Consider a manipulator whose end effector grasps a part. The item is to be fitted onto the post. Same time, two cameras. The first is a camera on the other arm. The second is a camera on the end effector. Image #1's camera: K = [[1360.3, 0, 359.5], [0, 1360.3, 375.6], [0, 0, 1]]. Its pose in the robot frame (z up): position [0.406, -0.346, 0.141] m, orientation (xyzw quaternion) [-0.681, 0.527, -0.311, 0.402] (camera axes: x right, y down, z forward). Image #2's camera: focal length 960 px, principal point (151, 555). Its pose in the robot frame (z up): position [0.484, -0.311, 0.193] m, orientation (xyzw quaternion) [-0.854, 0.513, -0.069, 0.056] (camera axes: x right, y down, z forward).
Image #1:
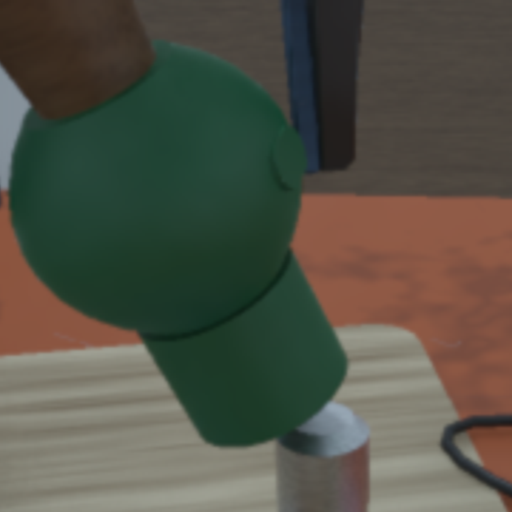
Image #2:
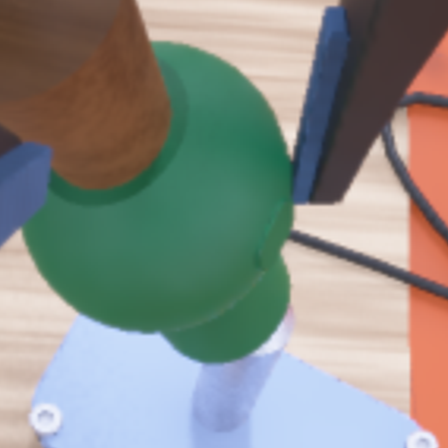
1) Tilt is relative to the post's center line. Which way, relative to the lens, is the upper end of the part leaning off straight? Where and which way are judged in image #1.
Toward the lens
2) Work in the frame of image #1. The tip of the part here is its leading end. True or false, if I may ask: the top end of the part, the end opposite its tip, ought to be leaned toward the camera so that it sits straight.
False
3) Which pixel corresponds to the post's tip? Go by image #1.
(321, 417)
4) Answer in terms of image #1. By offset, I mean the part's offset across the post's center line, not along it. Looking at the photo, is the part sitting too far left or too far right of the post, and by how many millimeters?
Too far left, 6.2 mm
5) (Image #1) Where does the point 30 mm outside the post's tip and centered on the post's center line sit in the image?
(318, 199)
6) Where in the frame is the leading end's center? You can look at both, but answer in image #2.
(222, 298)
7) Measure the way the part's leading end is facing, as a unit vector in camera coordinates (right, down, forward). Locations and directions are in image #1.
[0.39, 0.76, 0.51]
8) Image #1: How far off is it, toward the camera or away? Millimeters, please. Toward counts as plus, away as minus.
+0.9 mm
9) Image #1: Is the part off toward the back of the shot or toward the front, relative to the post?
Toward the front
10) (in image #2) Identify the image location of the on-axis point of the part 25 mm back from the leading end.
(168, 217)
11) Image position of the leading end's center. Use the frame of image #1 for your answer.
(272, 393)
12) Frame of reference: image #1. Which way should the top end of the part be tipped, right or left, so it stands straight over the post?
It should be tipped right.
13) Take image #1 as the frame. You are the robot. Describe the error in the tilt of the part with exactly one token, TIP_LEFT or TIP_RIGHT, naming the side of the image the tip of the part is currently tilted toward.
TIP_RIGHT
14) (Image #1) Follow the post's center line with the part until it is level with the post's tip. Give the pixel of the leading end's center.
(273, 422)
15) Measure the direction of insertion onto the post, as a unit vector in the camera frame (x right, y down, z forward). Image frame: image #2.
[-0.06, 0.17, 0.98]
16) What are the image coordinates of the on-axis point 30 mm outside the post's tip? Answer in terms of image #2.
(299, 214)
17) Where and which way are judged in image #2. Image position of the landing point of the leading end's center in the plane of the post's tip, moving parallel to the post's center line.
(219, 310)
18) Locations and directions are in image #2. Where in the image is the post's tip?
(258, 312)
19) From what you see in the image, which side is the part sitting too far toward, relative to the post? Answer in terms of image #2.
The left
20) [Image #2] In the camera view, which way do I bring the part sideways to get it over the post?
To the right
